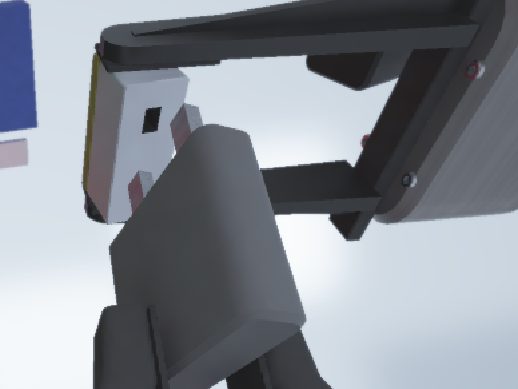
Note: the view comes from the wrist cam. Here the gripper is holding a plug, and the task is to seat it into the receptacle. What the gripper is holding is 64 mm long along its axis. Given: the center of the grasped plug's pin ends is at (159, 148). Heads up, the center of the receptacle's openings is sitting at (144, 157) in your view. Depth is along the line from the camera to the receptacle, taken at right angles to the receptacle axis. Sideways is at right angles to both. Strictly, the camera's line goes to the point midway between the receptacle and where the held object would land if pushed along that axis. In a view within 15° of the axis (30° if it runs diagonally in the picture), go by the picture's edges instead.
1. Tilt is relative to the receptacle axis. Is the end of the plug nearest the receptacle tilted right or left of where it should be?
right
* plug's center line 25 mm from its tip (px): (175, 224)

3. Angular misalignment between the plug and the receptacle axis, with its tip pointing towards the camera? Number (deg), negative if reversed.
+2

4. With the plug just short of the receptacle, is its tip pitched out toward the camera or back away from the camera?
Out toward the camera

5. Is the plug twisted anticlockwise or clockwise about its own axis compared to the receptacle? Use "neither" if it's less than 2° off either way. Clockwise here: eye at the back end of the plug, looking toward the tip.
clockwise

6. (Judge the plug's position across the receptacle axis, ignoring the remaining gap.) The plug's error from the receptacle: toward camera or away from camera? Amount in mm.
Toward camera, 9.0 mm.

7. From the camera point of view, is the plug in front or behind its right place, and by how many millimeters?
In front, 9.0 mm
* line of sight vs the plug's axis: 45°
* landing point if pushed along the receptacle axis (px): (140, 126)
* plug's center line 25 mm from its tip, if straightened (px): (206, 201)

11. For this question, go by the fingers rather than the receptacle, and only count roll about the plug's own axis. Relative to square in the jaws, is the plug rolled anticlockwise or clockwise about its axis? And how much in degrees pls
clockwise, 16°
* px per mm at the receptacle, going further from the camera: 2.7
